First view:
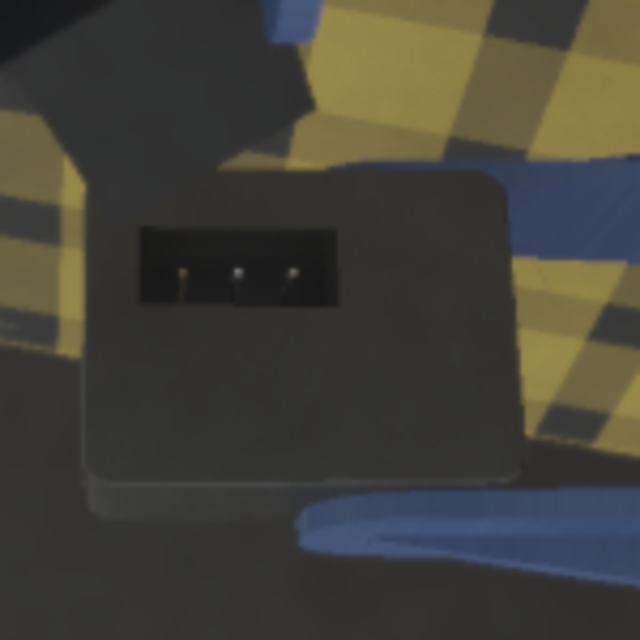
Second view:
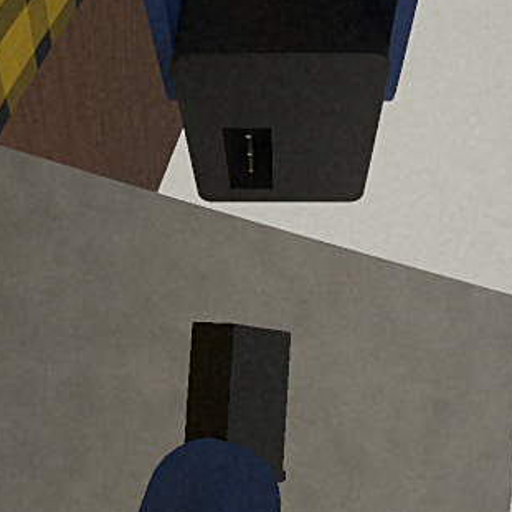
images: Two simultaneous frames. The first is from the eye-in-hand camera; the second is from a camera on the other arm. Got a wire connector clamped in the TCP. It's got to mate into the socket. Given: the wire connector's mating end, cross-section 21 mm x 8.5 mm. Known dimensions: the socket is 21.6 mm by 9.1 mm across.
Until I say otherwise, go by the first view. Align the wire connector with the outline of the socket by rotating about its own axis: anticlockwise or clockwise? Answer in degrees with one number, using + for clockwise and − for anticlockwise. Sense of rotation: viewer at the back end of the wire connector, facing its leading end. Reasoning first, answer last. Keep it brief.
Across its leading end, its midline runs from (93, 193) to (295, 76)
Matched to the socket, that would run from (82, 148) to (310, 121)
So it's rolled about 27° anticlockwise
=> 27
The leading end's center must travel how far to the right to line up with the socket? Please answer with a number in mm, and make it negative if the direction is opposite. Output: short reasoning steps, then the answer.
Leading end at (194, 134), socket at (239, 266)
Gap along the axis ≈ 32.2 mm
Pushed straight in, it lands at (181, 262)
Its miss has a component of 57.2 px to the left
Scale that way ≈ 9.24 px/mm
Offset = 57.2 / 9.24 = 6.2 mm
=> 6.2
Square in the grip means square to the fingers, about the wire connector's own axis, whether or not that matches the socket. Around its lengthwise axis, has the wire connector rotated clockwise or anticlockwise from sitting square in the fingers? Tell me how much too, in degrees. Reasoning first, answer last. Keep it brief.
Across its leading end, its midline runs from (93, 193) to (295, 76)
Square in the fingers, that would run from (82, 149) to (310, 120)
So it's rolled about 26° anticlockwise
=> 26° anticlockwise
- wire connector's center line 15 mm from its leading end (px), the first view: (153, 49)
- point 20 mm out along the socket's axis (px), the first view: (253, 193)
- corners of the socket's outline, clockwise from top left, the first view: (139, 227), (336, 228), (339, 306), (139, 305)
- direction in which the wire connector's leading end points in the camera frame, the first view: [0.26, 0.38, 0.89]
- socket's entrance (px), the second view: (249, 160)
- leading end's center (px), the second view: (244, 327)
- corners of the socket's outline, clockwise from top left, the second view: (222, 128), (271, 128), (273, 189), (230, 189)
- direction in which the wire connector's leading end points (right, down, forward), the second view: [0.06, -0.97, 0.26]
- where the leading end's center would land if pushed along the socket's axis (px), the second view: (248, 177)
